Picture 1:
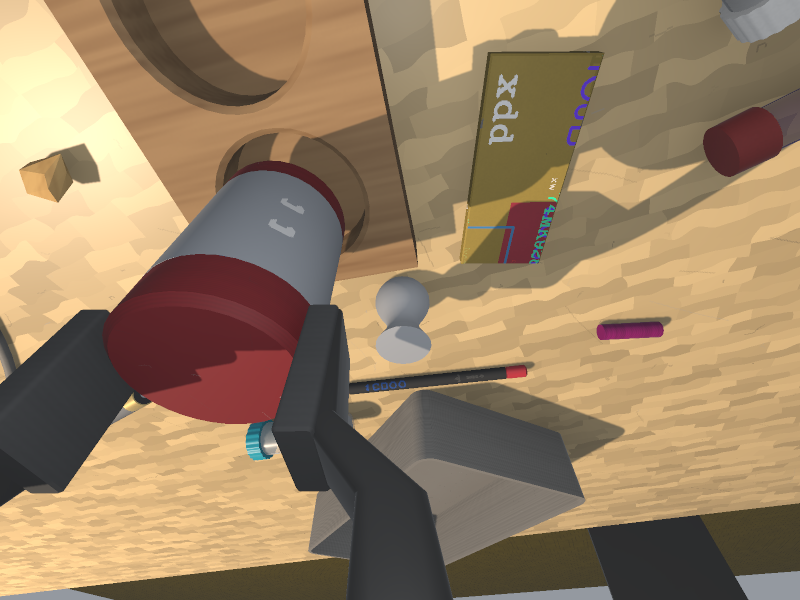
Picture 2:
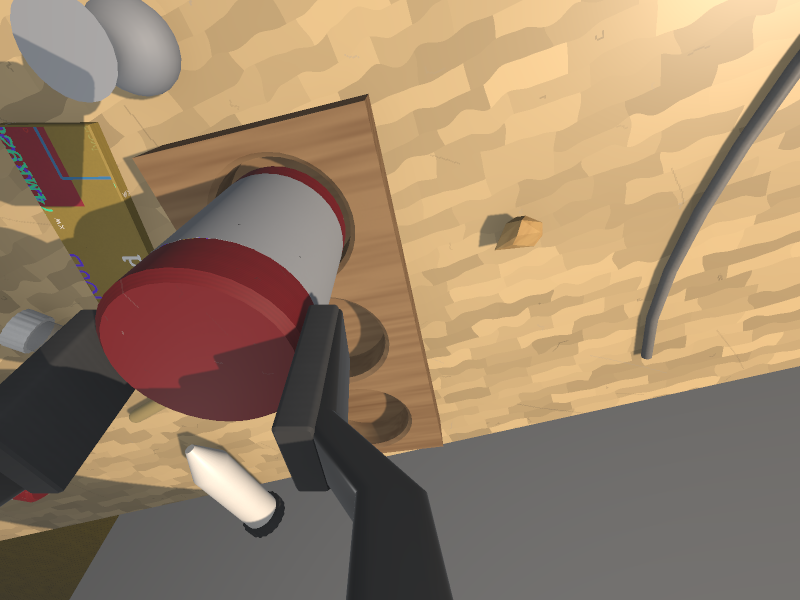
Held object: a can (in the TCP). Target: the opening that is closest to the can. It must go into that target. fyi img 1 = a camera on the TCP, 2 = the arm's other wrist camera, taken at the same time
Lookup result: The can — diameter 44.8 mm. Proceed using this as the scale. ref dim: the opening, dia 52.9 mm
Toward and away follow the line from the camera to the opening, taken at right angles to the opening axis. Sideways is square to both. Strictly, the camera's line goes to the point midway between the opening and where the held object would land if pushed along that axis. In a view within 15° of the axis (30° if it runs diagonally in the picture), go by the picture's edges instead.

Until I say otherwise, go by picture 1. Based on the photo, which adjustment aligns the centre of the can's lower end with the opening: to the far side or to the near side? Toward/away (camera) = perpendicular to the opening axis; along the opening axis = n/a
Near side
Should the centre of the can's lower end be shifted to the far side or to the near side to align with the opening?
Near side
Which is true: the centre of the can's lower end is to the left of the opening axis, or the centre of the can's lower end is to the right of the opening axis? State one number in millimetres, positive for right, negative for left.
-1
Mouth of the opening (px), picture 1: (294, 209)
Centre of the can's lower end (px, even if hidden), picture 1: (285, 219)
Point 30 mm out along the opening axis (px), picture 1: (274, 252)
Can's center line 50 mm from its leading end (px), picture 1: (243, 307)
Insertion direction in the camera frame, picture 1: [0.01, -0.65, 0.76]
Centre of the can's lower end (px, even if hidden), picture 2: (287, 225)
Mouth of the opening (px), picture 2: (282, 228)
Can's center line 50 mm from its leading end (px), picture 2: (240, 302)
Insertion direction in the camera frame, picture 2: [0.01, -0.59, 0.81]
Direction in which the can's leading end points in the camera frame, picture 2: [0.01, -0.58, 0.81]
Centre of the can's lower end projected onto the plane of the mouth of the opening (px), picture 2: (289, 222)
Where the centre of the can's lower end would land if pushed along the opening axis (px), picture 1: (287, 215)
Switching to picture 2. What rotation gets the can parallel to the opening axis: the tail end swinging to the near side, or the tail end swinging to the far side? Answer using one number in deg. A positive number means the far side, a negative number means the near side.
0.1
